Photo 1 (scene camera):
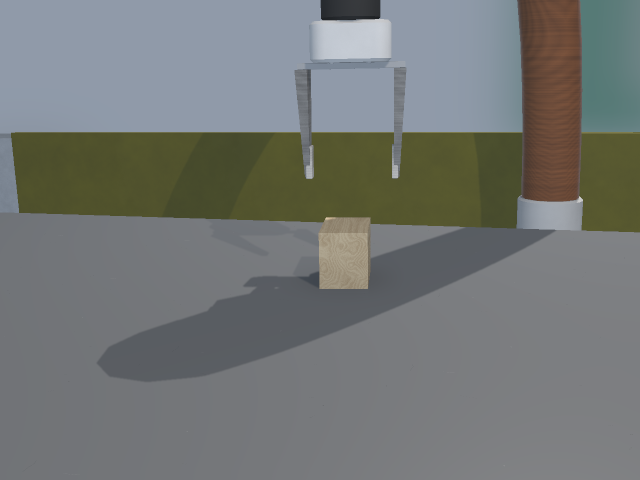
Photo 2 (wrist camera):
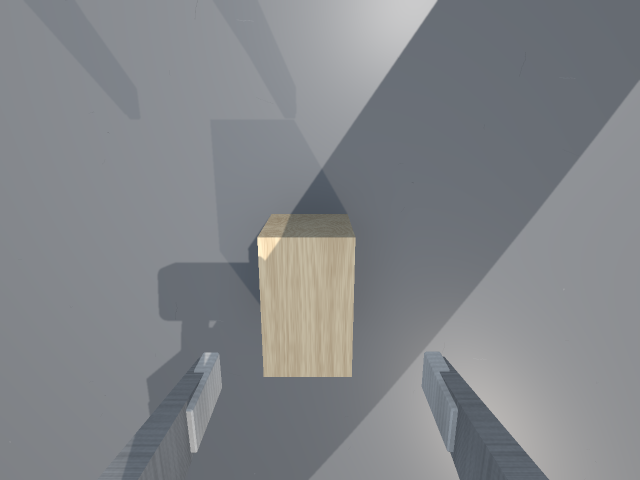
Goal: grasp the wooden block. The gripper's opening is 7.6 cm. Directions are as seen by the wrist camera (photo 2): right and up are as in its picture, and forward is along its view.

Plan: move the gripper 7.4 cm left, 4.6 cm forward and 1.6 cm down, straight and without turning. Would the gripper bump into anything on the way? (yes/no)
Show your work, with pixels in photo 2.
Path of the gripper's tip: [321, 369] to [171, 370]
Height above the table: 10.2 cm to 6.2 cm
Nothing is in the way.
Answer: no

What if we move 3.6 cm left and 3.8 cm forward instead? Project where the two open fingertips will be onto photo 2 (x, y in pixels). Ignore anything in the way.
[165, 342] and [324, 342]

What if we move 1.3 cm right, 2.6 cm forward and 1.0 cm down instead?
[265, 371] and [436, 371]

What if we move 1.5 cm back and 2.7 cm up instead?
[210, 304] and [434, 303]

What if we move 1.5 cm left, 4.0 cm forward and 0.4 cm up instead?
[210, 332] and [368, 332]

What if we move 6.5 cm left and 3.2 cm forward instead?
[98, 346] and [262, 345]

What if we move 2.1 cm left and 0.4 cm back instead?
[161, 373] and [368, 373]

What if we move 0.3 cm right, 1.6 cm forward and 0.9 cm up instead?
[236, 334] and [418, 334]
